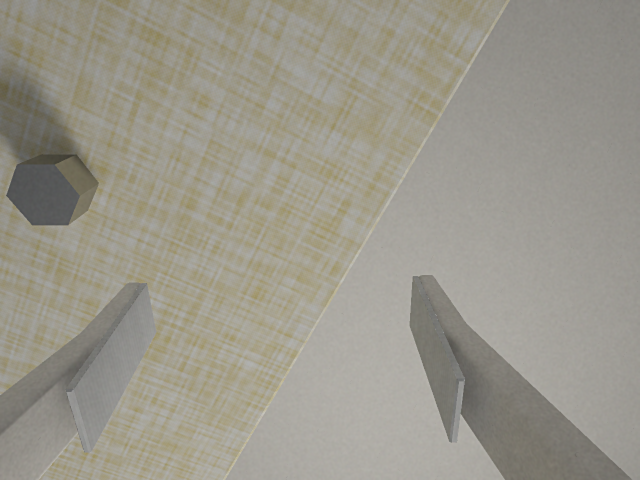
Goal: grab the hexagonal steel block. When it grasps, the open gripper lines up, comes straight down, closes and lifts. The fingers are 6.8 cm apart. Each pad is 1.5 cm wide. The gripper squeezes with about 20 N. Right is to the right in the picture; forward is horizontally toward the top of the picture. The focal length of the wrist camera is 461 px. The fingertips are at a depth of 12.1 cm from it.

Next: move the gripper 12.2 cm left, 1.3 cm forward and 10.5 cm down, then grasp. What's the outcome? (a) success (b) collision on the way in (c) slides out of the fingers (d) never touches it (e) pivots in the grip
d
